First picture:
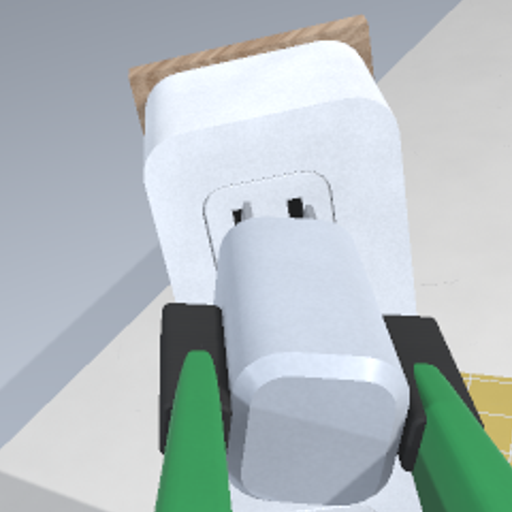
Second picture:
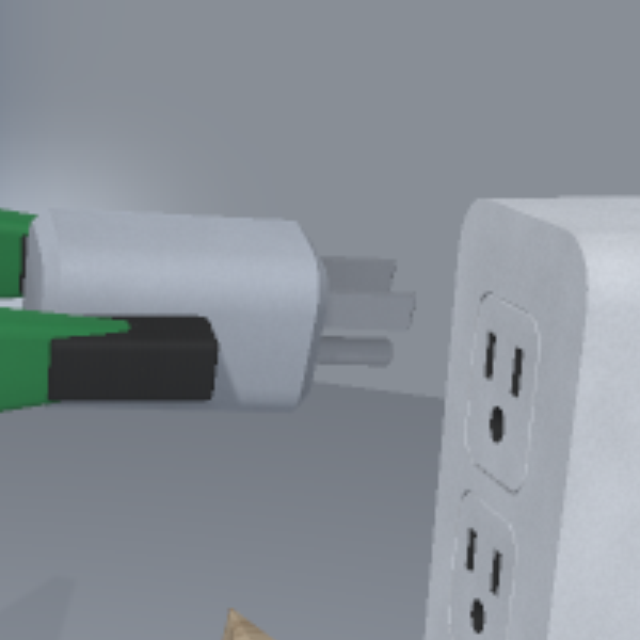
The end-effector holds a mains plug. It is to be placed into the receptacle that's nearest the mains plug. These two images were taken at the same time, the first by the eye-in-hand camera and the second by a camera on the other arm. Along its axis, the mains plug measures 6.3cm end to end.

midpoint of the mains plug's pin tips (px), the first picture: [272, 237]
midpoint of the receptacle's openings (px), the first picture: [272, 237]
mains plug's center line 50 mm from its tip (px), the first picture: [304, 386]
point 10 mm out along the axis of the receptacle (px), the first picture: [277, 259]
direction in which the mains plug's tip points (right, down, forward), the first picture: [0.09, -0.48, 0.87]
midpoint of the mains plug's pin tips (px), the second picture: [395, 321]
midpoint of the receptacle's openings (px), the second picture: [500, 392]
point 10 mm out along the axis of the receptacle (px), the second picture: [447, 394]
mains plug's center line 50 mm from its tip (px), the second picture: [112, 310]
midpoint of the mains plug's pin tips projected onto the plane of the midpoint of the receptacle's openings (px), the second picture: [507, 319]
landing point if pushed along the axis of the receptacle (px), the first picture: [262, 190]
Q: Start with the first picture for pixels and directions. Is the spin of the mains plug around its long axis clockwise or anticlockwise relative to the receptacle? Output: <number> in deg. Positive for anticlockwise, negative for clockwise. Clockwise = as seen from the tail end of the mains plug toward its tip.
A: -16
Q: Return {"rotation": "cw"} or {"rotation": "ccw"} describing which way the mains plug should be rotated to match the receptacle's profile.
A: {"rotation": "ccw"}
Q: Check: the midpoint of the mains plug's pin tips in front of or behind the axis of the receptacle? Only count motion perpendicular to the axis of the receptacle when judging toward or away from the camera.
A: in front
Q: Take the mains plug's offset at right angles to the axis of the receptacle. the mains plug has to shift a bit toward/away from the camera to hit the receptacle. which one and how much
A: away, 12.9 mm
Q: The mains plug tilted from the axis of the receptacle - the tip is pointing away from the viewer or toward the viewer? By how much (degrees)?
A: away, 3°
